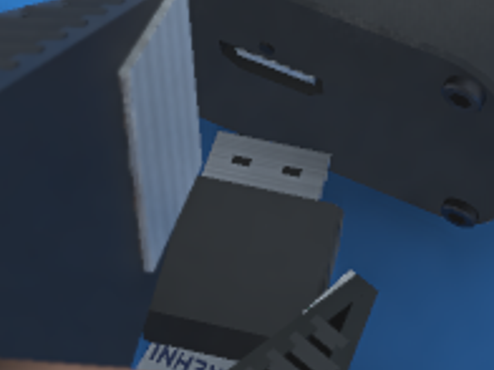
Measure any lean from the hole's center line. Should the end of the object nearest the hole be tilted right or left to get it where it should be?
right
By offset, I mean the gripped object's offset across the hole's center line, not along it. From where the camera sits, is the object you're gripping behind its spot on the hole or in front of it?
In front
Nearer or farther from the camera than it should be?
nearer
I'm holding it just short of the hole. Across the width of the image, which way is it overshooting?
To the right.
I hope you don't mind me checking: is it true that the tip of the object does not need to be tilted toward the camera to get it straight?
No
